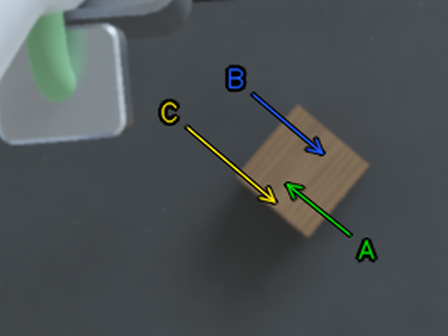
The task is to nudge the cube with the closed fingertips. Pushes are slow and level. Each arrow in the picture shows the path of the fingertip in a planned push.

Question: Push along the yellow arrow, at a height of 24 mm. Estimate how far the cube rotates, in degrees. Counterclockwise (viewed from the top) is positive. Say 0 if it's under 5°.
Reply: 42
